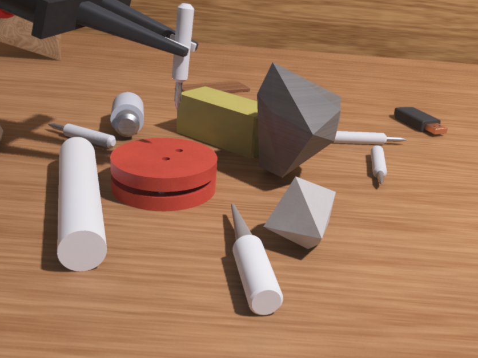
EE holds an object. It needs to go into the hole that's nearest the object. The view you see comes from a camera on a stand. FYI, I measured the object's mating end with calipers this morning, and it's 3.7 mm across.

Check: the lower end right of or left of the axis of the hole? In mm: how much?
1.7 mm left

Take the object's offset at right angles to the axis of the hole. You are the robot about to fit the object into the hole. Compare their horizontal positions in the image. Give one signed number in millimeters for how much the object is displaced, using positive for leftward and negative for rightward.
+1.7 mm

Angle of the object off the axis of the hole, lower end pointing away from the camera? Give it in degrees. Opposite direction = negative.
-2

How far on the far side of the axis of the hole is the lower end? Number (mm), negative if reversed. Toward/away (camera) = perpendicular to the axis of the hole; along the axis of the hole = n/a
1.6

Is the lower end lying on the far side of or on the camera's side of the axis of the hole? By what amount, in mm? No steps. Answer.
1.6 mm to the far side

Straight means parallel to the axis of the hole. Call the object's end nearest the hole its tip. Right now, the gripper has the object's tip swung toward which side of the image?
Left

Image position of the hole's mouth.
x=179, y=150

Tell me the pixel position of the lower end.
x=176, y=109

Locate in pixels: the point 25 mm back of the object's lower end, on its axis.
x=180, y=65

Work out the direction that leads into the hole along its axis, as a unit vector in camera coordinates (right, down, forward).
[-0.07, 0.92, 0.39]

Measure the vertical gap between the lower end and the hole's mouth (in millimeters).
23.6

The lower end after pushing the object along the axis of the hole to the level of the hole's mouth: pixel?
x=176, y=149

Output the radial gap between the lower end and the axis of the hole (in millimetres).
2.3
